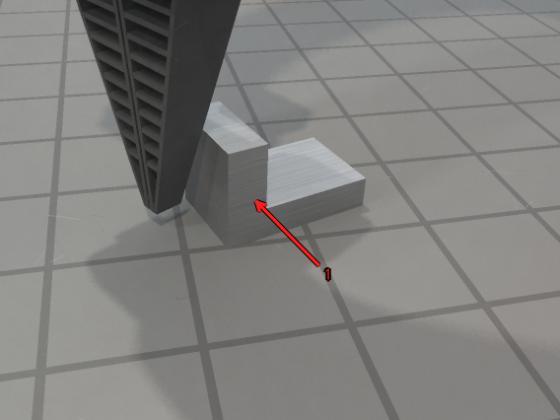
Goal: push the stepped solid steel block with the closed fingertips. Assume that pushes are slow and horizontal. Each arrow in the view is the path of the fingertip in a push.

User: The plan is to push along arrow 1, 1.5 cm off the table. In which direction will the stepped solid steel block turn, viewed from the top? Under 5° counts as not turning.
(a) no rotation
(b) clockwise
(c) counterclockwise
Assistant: b
